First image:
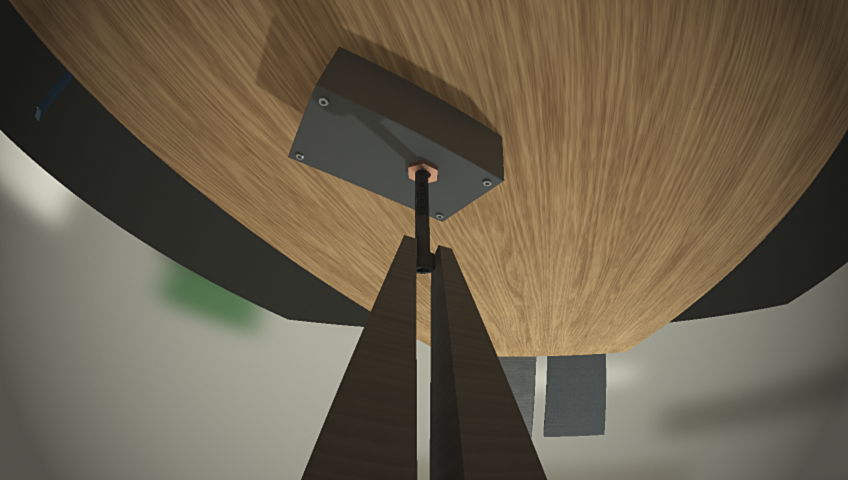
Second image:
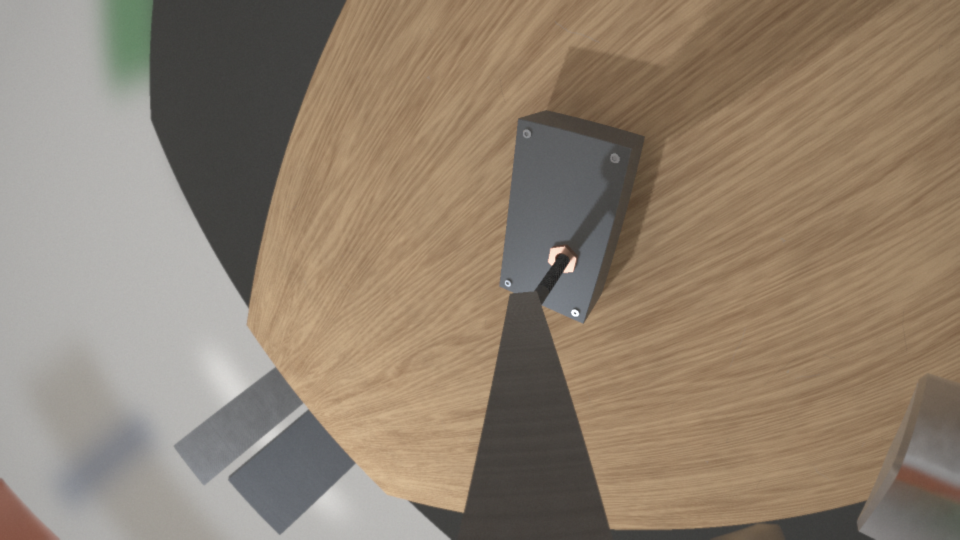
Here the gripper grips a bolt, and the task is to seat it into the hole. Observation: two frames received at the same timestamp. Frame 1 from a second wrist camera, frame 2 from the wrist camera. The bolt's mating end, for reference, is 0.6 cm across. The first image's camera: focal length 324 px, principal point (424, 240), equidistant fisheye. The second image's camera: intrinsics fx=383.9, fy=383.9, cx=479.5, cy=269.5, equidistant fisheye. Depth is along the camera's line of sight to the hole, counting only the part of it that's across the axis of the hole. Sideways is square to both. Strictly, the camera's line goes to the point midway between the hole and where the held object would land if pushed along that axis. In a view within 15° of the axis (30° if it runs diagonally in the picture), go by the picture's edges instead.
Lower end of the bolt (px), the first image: (421, 172)
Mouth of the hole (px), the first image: (422, 174)
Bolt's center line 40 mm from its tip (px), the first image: (422, 258)
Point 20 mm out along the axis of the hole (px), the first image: (417, 212)
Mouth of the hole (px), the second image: (561, 260)
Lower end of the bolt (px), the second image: (564, 259)
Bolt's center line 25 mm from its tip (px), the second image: (540, 293)
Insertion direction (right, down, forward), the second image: [0.55, -0.46, 0.70]
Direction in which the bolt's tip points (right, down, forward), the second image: [0.52, -0.58, 0.63]
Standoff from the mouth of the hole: 0.5 mm
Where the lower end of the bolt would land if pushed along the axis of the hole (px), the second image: (564, 258)
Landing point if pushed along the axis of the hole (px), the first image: (421, 172)
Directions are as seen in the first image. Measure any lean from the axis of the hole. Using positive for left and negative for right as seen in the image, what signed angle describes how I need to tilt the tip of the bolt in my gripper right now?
-7.5°
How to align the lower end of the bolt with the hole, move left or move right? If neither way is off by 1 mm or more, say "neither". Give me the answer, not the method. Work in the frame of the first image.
neither
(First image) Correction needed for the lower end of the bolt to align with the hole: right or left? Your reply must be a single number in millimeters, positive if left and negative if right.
-0.6
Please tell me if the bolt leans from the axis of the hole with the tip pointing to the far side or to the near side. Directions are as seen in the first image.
Near side
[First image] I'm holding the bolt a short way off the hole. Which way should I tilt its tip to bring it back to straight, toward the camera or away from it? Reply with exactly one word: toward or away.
away
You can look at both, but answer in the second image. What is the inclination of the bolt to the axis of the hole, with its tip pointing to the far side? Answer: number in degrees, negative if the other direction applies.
-6.1
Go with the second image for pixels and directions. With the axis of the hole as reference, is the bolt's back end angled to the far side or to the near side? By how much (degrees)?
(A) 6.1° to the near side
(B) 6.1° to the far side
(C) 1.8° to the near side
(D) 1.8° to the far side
B
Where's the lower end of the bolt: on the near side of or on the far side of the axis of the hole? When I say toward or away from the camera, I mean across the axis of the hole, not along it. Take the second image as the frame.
Near side
